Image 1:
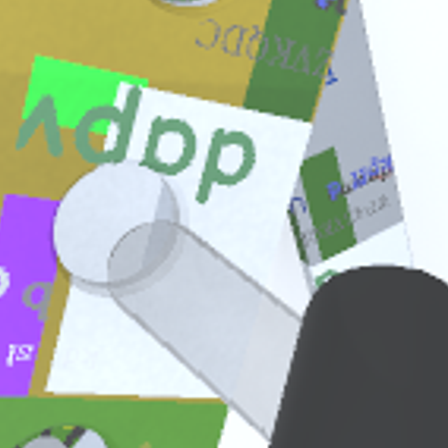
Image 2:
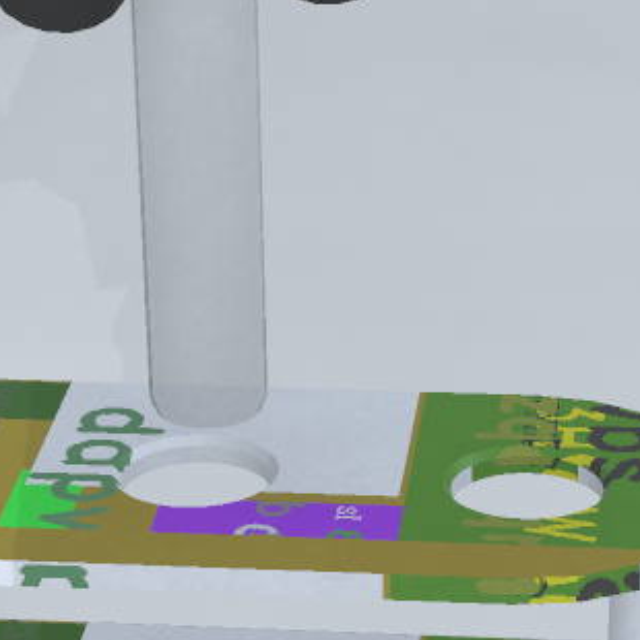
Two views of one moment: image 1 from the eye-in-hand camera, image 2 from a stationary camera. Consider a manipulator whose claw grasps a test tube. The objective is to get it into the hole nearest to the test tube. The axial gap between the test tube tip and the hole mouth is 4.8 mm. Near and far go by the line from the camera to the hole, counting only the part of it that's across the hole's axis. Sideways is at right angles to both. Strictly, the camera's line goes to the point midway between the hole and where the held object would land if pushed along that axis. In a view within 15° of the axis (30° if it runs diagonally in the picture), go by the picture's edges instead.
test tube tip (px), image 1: x=151, y=265
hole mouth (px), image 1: x=122, y=229
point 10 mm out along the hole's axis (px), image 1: x=180, y=278
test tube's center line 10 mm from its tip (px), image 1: x=213, y=317
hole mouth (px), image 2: x=195, y=470
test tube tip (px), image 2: x=209, y=406
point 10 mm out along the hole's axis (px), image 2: x=189, y=340
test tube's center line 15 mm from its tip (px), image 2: x=201, y=204
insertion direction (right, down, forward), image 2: [0.01, 0.87, 0.49]
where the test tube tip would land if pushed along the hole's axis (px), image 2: x=211, y=467
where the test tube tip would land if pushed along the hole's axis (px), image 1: x=124, y=243

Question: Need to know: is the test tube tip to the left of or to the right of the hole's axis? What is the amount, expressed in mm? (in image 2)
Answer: 1 mm right

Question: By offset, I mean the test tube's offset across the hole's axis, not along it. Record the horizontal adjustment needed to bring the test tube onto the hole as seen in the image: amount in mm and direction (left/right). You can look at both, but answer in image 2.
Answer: 1 mm left

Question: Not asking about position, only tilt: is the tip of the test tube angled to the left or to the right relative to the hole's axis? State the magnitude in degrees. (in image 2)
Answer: 0°

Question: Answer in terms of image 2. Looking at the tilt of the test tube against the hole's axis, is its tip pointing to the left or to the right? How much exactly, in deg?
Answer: 0°
